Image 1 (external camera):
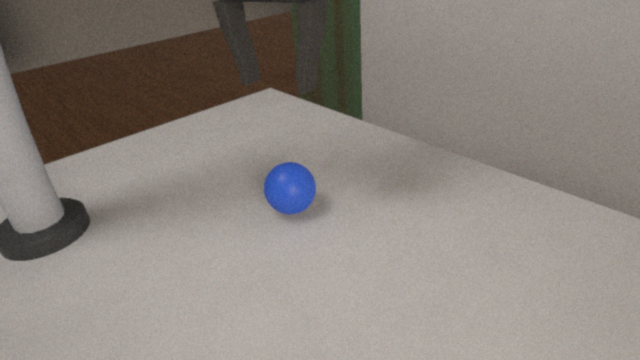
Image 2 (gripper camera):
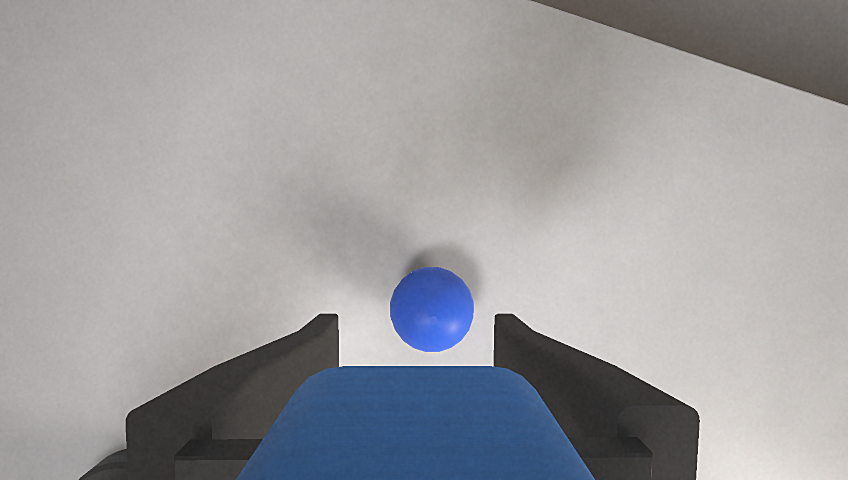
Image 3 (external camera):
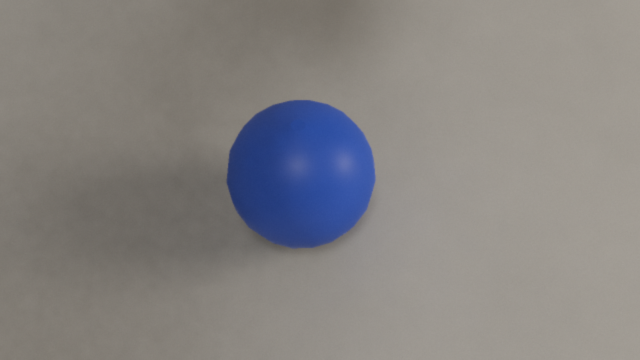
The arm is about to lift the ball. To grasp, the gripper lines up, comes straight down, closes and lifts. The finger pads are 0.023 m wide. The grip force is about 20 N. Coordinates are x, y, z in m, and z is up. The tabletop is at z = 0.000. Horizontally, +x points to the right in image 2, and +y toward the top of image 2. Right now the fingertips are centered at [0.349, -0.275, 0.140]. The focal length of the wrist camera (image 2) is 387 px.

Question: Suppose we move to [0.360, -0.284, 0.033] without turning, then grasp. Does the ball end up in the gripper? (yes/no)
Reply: yes

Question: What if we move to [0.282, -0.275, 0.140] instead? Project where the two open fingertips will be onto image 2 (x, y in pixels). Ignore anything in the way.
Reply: [168, 342] and [325, 342]

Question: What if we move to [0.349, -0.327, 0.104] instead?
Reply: [354, 418] and [478, 417]

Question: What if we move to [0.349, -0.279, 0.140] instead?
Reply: [339, 352] and [493, 352]

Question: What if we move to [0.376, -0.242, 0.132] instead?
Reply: [405, 257] and [555, 257]
